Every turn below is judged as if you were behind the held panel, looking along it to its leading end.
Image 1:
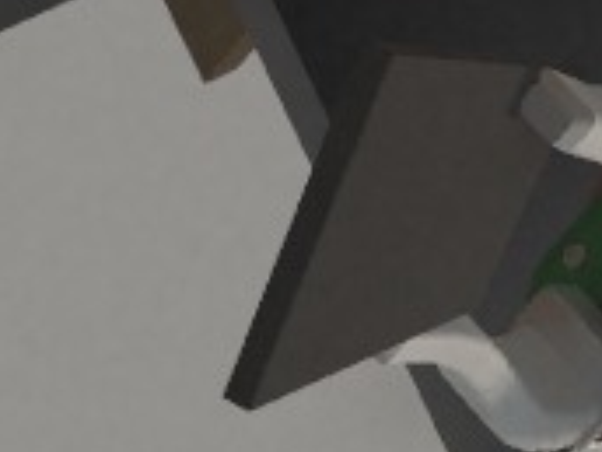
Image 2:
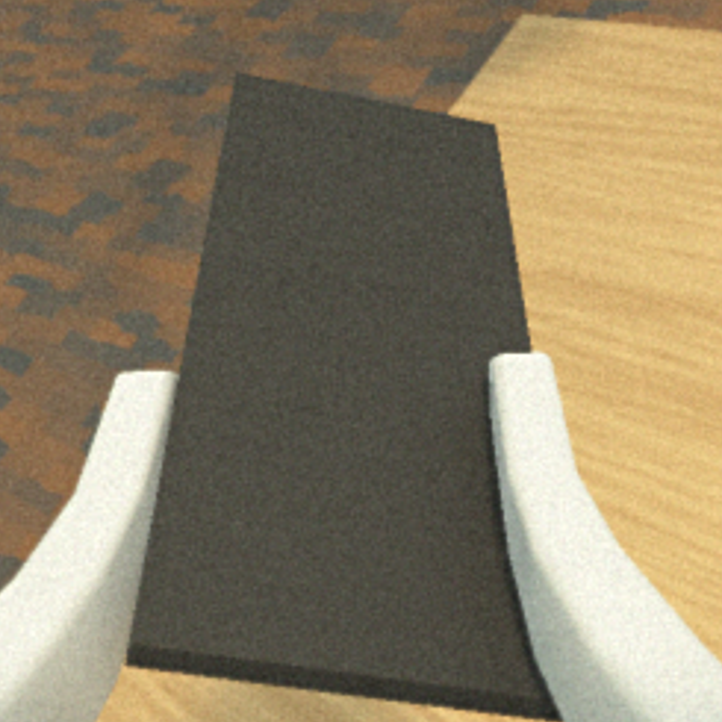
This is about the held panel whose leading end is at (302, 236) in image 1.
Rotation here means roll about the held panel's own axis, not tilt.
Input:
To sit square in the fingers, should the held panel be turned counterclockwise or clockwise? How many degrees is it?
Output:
counterclockwise, 16.6°
